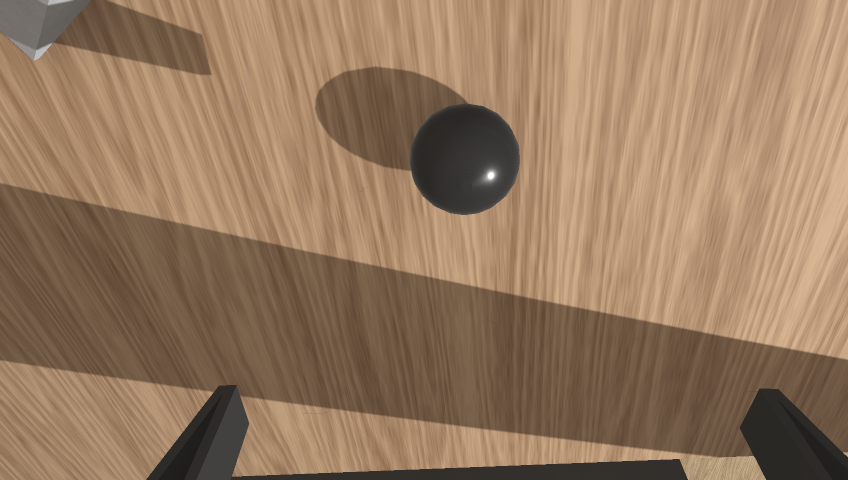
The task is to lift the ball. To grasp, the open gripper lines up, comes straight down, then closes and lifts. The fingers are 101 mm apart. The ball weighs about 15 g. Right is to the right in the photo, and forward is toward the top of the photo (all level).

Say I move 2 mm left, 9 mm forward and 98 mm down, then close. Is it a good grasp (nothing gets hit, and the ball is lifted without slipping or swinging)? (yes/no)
yes
